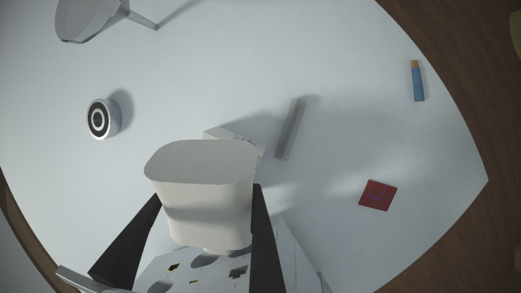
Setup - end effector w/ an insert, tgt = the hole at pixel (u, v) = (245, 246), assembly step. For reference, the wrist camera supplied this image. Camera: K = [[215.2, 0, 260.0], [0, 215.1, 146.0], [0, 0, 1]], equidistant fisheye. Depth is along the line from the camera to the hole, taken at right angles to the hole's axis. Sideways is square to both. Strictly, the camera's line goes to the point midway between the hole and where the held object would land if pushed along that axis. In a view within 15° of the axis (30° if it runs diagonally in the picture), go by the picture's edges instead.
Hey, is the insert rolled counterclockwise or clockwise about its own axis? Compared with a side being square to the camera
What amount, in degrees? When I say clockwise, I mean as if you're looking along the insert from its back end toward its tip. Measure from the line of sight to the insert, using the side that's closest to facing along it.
Clockwise, 22°
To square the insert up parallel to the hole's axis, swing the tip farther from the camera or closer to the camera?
Closer
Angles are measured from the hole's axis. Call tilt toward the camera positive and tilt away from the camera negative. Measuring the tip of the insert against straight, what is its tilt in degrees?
-32°
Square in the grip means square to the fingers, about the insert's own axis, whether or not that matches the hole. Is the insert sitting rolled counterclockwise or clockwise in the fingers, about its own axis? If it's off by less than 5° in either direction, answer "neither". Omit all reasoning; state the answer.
neither
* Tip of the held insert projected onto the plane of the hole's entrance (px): (225, 252)
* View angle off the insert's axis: 35°
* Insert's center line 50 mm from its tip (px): (207, 197)
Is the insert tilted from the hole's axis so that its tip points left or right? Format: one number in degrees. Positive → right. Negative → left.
-14
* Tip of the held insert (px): (220, 246)
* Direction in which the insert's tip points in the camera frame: [0.02, 0.87, 0.49]
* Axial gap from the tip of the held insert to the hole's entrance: 7 mm
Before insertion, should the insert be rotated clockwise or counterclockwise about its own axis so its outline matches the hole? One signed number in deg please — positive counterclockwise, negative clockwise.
0
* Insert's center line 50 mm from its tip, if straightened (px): (182, 189)
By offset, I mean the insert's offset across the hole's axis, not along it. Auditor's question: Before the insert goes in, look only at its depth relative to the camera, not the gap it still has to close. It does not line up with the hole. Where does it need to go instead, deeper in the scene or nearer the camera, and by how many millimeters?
Nearer the camera, 10 mm
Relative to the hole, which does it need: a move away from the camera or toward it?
toward
